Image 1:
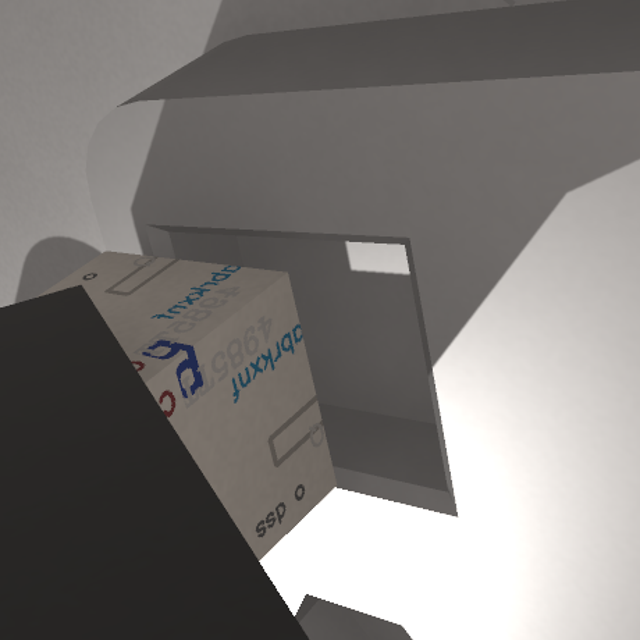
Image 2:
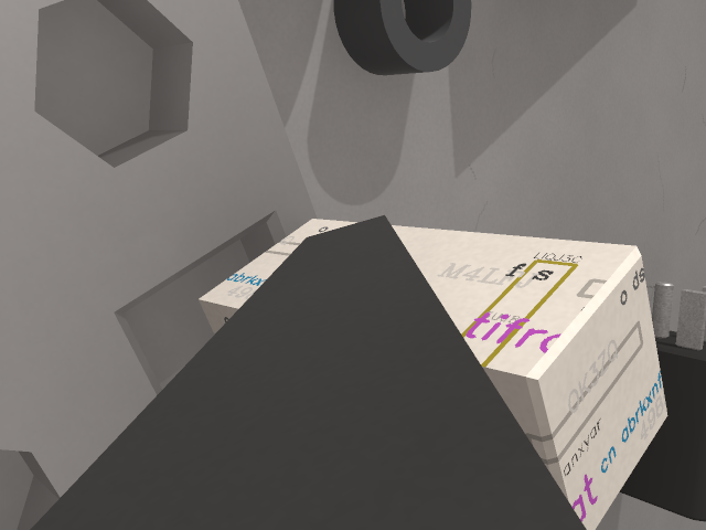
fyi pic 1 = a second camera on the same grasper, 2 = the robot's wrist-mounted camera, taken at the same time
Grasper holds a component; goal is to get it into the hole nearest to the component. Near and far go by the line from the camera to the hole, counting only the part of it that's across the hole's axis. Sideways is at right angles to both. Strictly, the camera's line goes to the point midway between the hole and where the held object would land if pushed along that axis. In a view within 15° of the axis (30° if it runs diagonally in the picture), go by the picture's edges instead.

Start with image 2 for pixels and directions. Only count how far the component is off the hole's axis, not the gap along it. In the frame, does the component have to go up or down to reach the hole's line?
It has to go down in the frame.

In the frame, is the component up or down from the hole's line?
It's up from the line in the frame.
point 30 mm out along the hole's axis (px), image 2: x=386, y=395
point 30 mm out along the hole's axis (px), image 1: x=83, y=563
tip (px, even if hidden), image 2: x=282, y=321

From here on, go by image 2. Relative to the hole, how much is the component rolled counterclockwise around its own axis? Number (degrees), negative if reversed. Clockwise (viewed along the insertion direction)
0.0
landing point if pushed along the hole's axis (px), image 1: x=234, y=349

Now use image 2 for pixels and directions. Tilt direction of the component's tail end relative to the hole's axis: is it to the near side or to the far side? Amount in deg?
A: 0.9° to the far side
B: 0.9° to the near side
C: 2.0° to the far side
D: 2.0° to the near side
C
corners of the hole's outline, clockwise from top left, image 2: x=127, y=315, x=272, y=223, x=325, y=360, x=202, y=461
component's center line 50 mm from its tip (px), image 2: x=610, y=399
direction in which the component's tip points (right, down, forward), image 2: [-0.70, -0.09, 0.71]
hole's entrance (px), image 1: x=294, y=364
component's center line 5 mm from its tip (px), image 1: x=188, y=387

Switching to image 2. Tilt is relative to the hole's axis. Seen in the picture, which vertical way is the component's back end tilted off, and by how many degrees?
Up, 2.6°

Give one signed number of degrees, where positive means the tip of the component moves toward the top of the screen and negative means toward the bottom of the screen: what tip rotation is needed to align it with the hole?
2.6
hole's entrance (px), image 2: x=237, y=340
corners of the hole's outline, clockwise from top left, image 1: x=159, y=238, x=395, y=252, x=441, y=501, x=218, y=449
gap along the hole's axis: 2.1 mm
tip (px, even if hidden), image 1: x=221, y=360
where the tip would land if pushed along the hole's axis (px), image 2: x=274, y=318

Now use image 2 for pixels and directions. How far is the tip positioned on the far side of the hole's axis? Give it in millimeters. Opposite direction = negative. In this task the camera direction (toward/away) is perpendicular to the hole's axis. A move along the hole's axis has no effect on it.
4.9

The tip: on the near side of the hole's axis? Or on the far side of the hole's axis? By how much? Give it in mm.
far side, 4.9 mm
